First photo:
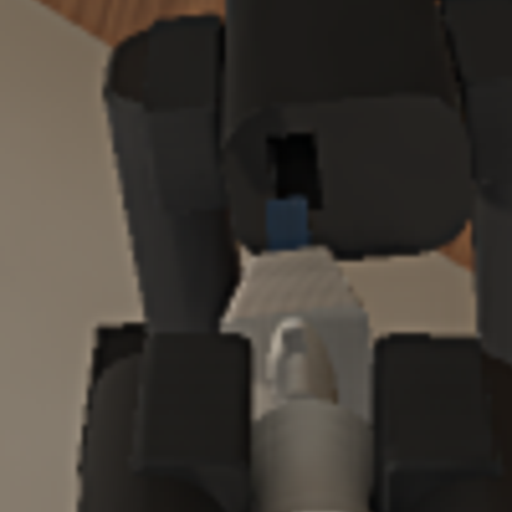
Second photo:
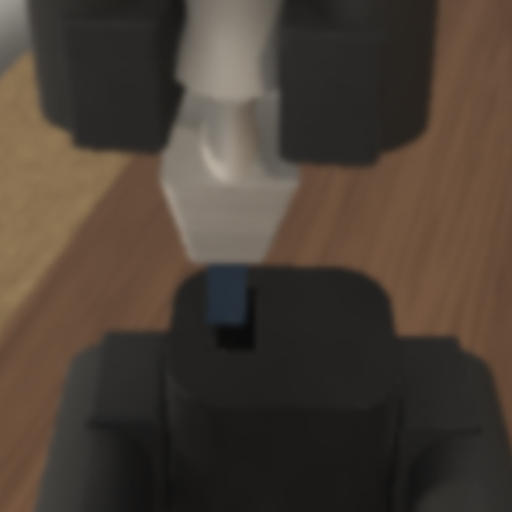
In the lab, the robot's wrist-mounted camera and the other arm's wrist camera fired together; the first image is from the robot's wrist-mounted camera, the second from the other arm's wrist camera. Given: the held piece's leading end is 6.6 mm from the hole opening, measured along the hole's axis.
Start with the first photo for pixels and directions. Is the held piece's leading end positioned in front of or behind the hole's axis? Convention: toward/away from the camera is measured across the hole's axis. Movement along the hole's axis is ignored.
Behind

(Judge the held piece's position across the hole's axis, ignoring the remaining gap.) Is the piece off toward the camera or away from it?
away

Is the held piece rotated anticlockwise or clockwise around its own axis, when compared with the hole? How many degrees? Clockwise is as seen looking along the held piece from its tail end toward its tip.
Anticlockwise, 2°

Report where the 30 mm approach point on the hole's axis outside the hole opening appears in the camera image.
[304, 362]

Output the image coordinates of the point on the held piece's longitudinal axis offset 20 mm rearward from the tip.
[301, 359]

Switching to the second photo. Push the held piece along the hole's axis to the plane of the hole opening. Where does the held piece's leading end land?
[225, 334]

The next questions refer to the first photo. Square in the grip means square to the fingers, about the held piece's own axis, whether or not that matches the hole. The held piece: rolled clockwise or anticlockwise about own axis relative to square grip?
Anticlockwise

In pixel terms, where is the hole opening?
[295, 173]

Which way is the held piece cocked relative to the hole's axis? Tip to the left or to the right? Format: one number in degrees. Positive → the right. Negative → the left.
-1

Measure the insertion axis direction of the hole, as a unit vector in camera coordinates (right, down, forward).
[-0.01, -0.44, 0.90]

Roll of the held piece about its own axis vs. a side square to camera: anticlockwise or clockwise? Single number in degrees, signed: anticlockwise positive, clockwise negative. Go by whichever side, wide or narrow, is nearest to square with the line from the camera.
4

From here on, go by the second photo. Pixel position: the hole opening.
[234, 316]

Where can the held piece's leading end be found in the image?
[225, 294]

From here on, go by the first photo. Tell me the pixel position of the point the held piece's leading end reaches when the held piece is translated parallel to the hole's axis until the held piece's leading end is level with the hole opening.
[289, 195]

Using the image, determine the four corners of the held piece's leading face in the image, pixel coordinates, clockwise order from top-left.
[266, 201], [304, 196], [314, 261], [278, 266]

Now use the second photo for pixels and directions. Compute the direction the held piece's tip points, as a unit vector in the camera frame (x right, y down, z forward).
[-0.03, 0.90, 0.44]

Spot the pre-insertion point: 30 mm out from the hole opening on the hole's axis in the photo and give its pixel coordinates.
[234, 122]

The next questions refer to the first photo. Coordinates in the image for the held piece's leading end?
[290, 231]
